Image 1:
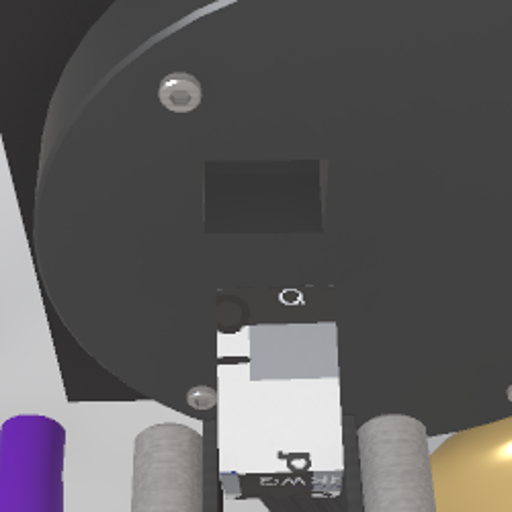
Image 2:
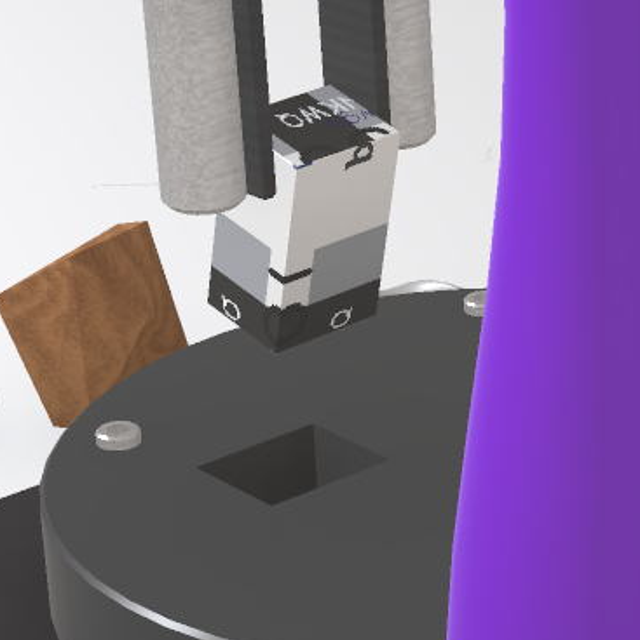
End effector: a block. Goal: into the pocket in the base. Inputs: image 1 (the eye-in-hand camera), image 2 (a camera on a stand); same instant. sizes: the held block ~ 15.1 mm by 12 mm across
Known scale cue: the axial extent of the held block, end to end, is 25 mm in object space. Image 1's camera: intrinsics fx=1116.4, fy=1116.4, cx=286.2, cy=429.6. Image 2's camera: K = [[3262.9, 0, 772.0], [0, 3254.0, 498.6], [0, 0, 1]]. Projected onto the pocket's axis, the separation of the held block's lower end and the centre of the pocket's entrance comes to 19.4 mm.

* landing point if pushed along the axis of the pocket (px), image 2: (301, 461)

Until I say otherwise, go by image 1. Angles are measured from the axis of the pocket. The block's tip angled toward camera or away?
toward

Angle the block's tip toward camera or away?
away
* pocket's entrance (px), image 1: (264, 198)
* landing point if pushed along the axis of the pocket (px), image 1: (271, 199)
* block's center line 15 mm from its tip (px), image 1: (279, 412)
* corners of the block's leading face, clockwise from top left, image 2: (207, 303), (308, 266), (375, 315), (275, 354)

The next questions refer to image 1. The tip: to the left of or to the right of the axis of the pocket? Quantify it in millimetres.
1.0 mm right
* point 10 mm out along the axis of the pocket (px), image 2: (288, 386)
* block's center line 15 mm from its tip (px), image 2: (305, 199)
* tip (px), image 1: (276, 306)
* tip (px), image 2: (292, 309)
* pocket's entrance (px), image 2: (293, 463)
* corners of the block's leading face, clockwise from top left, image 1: (216, 288), (334, 284), (331, 323), (222, 326)
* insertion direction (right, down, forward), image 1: [-0.04, -0.84, 0.54]

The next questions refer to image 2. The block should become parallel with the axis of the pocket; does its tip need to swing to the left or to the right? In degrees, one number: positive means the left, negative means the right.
-8

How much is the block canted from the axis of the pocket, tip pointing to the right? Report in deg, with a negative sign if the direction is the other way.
-8
